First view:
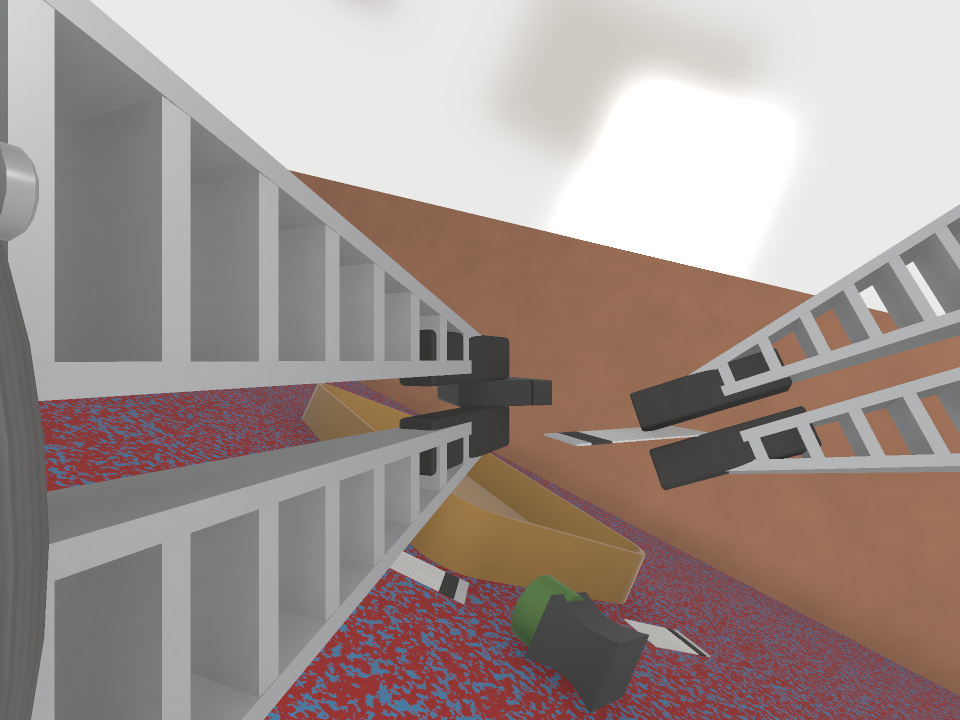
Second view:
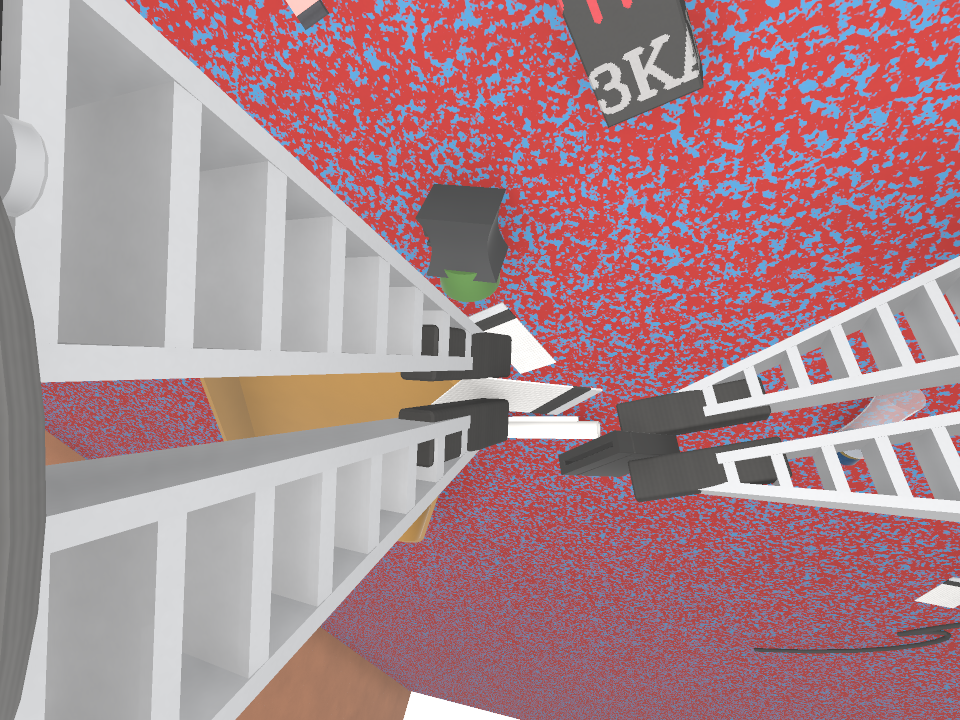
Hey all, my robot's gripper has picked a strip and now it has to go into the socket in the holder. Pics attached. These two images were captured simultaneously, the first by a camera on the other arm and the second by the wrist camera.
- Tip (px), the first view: [559, 439]
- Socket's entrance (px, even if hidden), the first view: [532, 389]
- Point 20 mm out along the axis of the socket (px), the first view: [597, 388]
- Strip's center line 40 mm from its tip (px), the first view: [687, 430]
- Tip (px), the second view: [578, 402]
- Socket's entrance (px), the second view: [586, 453]
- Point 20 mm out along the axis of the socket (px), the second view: [529, 450]
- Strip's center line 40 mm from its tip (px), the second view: [452, 391]
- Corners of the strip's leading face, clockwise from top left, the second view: [557, 412], [601, 389], [601, 391], [557, 414]
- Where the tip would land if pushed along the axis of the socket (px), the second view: [592, 404]
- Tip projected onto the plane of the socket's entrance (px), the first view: [541, 440]
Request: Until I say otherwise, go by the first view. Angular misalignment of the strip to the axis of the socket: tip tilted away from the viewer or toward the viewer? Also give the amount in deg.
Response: 0°
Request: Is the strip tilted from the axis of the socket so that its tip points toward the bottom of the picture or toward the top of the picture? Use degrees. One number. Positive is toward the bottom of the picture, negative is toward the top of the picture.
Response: 1
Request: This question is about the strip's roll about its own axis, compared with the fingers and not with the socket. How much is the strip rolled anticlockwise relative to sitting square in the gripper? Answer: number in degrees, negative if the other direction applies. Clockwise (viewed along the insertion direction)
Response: 25
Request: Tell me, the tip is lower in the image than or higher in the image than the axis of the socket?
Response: Lower
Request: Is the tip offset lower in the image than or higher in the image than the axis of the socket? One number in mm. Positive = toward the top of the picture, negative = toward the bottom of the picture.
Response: -13.6
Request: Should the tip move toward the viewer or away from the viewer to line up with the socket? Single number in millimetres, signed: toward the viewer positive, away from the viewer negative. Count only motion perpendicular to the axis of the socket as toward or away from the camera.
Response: -4.7
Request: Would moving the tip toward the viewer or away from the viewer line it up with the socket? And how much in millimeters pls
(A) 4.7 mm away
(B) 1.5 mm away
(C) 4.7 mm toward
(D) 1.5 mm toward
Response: A
